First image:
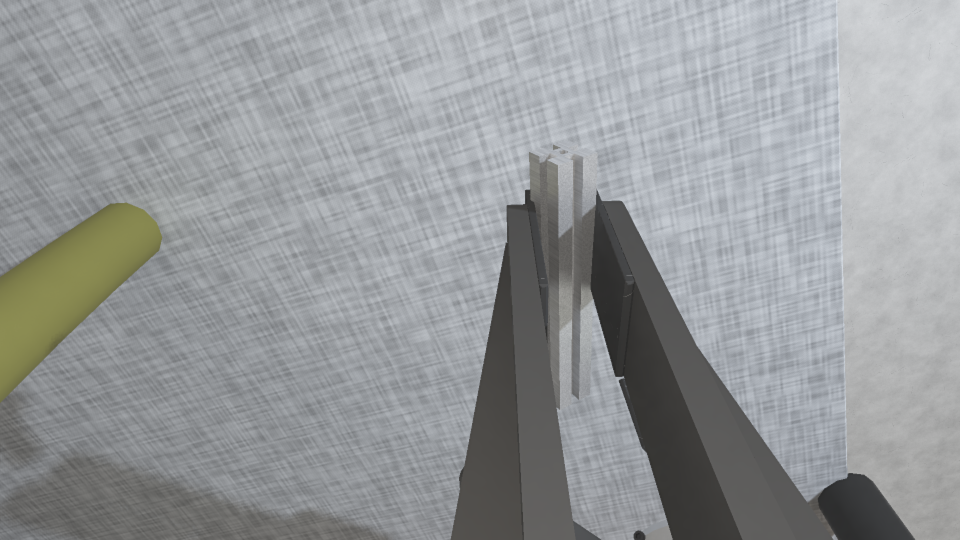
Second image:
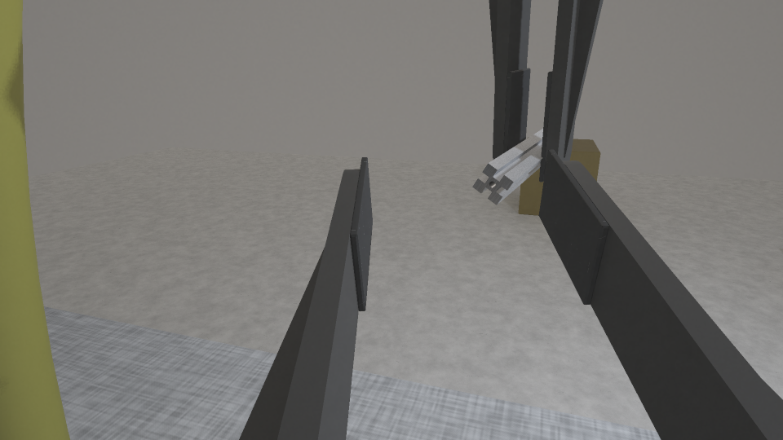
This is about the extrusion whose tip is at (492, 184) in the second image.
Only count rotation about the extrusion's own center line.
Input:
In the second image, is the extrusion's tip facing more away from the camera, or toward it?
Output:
Toward

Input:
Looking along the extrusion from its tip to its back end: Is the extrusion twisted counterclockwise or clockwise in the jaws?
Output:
Clockwise

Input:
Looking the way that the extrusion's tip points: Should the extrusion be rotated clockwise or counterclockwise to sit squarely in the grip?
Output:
Clockwise

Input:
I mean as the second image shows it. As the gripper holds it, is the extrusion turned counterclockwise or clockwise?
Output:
Clockwise
